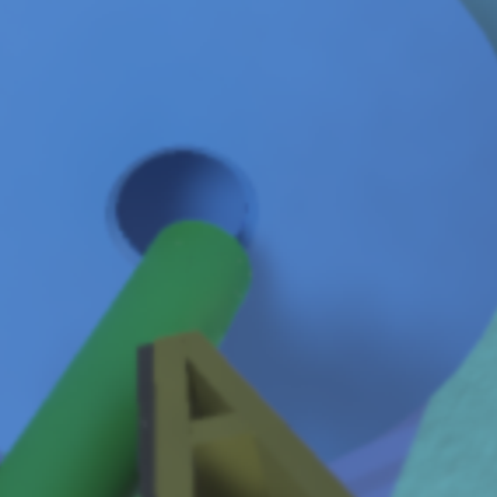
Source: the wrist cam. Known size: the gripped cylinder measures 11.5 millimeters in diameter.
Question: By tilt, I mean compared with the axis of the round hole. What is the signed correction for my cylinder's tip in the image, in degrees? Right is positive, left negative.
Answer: -20°

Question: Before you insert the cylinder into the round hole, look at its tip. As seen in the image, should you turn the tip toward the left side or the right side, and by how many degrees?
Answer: The left side, 20 degrees

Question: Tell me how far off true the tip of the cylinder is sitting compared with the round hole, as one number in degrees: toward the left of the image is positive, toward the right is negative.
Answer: -20°

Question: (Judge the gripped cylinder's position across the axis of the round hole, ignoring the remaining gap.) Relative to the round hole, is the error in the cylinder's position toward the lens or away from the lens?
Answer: Away from the lens

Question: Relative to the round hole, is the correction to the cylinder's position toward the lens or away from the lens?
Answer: Toward the lens

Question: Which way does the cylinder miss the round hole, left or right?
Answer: right

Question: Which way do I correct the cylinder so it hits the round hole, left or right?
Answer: left

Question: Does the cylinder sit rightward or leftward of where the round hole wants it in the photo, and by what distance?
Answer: Rightward, 1.4 mm
